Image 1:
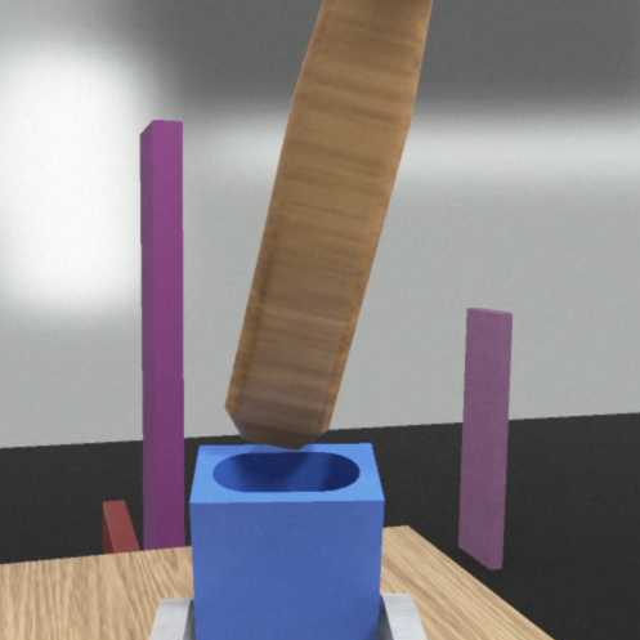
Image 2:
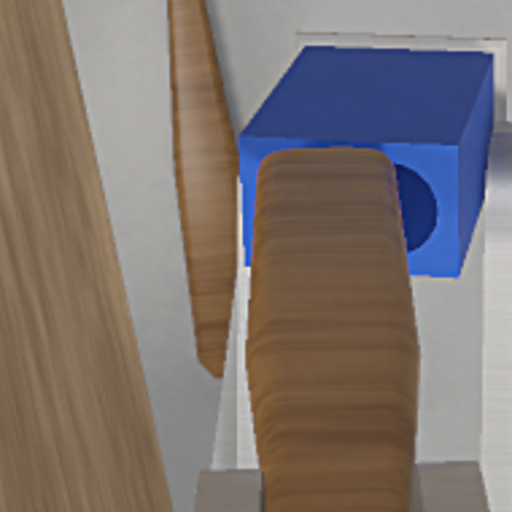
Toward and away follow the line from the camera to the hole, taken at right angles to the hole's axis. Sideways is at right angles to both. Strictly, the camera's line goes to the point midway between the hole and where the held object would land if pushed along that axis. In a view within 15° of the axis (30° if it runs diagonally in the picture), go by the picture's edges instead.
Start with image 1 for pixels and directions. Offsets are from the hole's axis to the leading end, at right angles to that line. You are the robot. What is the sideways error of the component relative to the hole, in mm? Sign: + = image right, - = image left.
-2.2 mm
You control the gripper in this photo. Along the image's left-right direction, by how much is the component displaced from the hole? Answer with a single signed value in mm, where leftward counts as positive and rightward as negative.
+2.2 mm
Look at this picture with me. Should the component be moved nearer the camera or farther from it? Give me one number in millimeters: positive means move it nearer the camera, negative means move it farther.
+6.2 mm
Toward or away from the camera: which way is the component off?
Away from the camera
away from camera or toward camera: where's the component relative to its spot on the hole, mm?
away from camera, 6.2 mm
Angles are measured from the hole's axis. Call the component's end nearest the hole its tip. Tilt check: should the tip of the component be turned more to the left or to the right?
right
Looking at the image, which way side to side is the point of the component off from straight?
Left
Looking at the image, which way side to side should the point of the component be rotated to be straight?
Right
